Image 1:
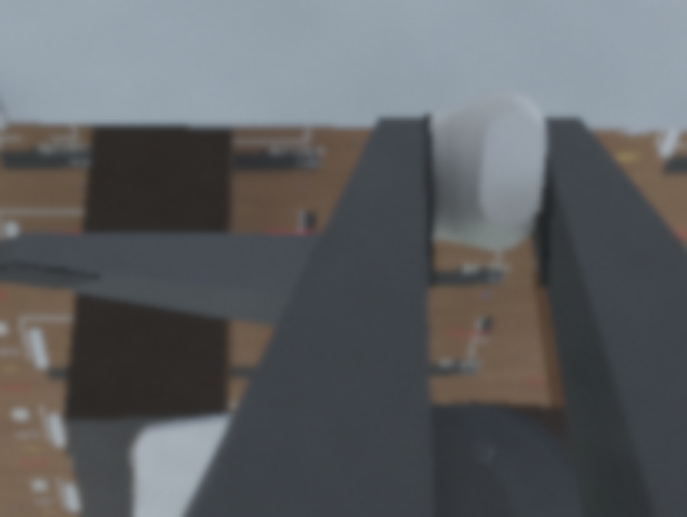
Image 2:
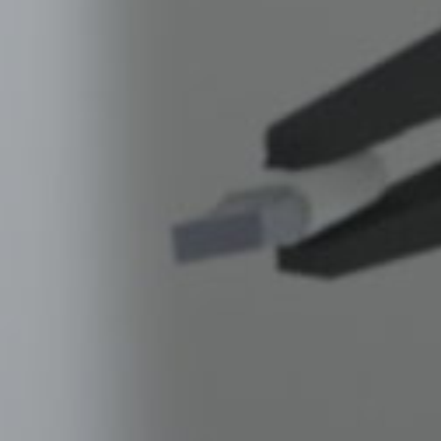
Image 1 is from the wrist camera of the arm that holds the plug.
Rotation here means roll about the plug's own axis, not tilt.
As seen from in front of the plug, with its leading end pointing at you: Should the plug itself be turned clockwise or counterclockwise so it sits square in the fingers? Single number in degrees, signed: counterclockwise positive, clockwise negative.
-7

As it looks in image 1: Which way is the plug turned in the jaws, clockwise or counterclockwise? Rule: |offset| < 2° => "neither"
clockwise

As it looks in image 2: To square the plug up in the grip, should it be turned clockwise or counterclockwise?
clockwise

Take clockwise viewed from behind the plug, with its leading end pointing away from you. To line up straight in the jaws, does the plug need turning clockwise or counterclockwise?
counterclockwise
